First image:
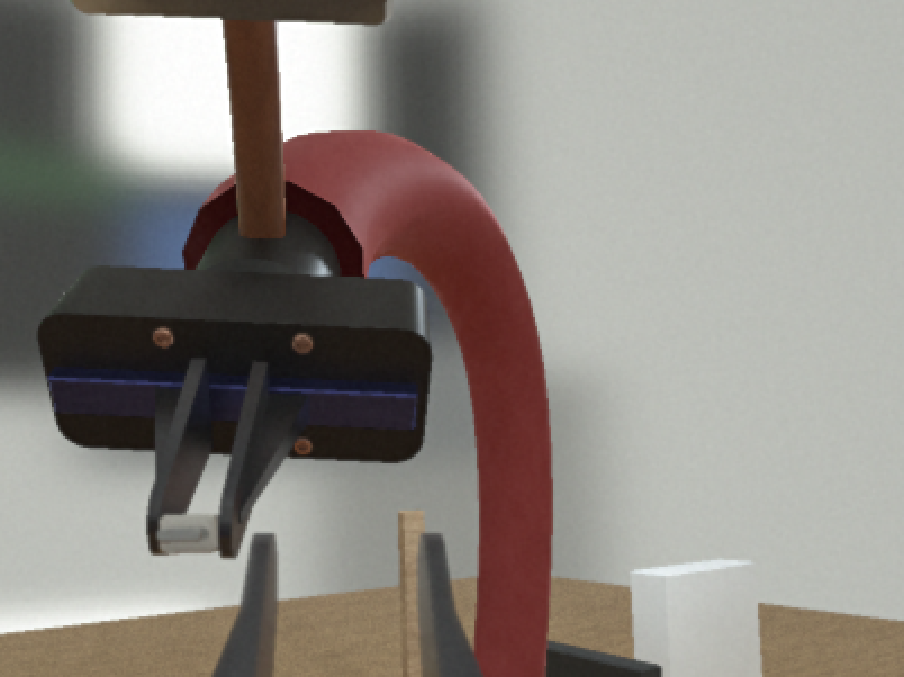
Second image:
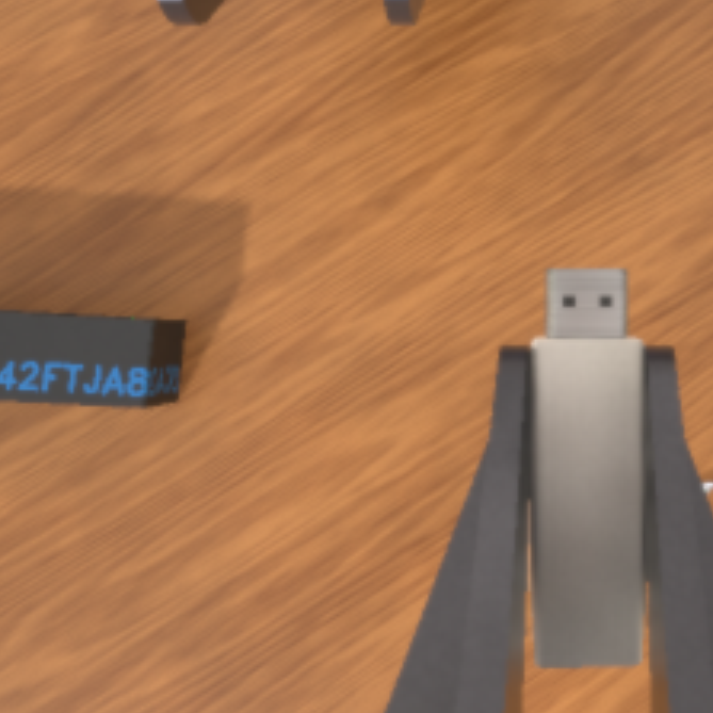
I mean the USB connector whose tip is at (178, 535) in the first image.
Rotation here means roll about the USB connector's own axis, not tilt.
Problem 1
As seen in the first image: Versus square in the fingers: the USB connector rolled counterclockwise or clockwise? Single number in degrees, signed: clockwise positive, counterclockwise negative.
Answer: -4
